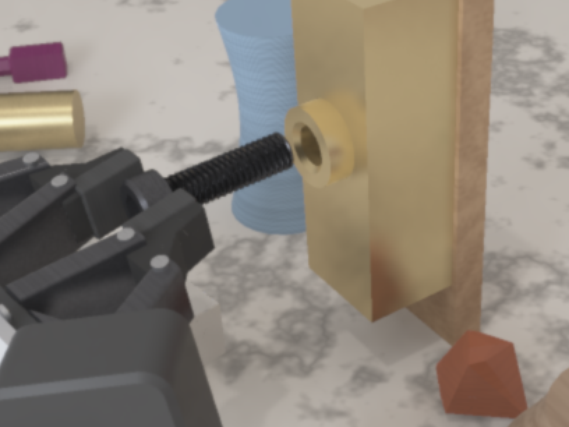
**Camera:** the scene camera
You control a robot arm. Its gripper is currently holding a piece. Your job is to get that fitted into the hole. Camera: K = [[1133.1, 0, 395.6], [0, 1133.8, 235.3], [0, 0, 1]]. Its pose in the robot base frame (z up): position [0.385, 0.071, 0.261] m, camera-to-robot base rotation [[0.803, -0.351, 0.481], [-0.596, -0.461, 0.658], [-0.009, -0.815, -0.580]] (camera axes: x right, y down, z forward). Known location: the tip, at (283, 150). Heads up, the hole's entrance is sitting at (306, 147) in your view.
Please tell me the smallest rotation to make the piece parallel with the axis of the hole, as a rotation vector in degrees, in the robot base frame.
[0, 2, -1]
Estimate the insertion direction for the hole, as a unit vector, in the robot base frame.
[1.00, 0.00, 0.00]
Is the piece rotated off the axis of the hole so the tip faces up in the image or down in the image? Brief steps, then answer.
Tip at (283, 150)
30 mm back along its center line: (194, 187)
If it were straight, that would be at (193, 183)
The difference has a component of 3.8 px down in the image
At about 3.56 px/mm, that's 3.8 / 3.56 = 1.1 mm
Its tail end leans asin(1.1 / 30) = 2° that way, so its tip points up in the image
=> up
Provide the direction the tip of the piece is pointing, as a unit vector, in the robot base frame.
[1.00, 0.02, 0.03]
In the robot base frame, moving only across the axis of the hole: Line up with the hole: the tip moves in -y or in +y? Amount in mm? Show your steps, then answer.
Move down in the image ≈ 1.8 mm, along [0.00, -0.57, -0.82]
Move away from the camera ≈ 1.3 mm, along [0.00, 0.82, -0.57]
y: 1.8 × -0.57 + 1.3 × 0.82 = 0.0 mm
=> 0.0 mm
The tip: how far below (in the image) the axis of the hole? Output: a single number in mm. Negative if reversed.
-1.8
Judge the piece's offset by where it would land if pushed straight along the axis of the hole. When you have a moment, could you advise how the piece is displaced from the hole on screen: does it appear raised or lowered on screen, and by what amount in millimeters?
Raised, 1.8 mm
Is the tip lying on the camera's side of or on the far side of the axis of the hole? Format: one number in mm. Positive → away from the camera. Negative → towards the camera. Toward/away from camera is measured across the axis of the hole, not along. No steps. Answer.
-1.3
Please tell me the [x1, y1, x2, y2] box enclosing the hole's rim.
[295, 127, 318, 168]
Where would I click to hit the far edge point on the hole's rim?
(298, 151)
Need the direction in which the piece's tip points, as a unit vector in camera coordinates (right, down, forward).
[0.79, -0.38, 0.47]
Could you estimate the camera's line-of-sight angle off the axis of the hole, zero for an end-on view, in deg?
64
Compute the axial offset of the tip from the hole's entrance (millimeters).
8.0
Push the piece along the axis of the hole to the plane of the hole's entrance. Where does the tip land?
(306, 141)
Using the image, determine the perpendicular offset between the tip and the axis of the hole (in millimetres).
2.2
